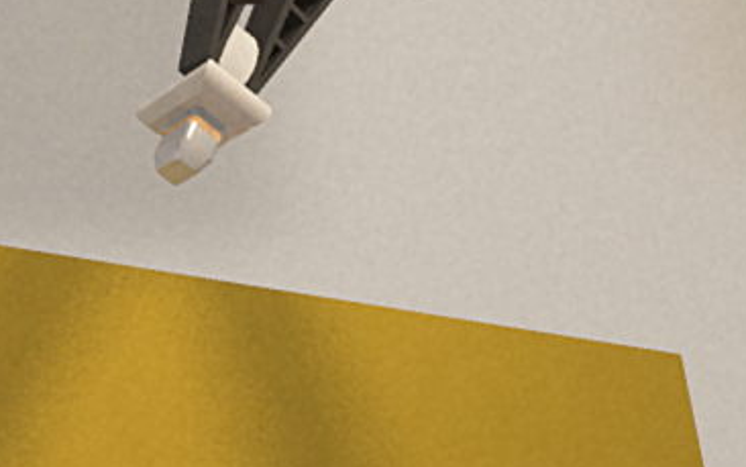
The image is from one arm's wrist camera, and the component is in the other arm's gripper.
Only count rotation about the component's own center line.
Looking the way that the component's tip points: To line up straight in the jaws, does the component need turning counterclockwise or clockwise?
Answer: Counterclockwise
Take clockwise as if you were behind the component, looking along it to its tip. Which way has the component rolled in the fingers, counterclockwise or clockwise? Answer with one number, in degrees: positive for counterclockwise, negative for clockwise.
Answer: -8
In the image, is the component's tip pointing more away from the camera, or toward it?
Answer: Toward
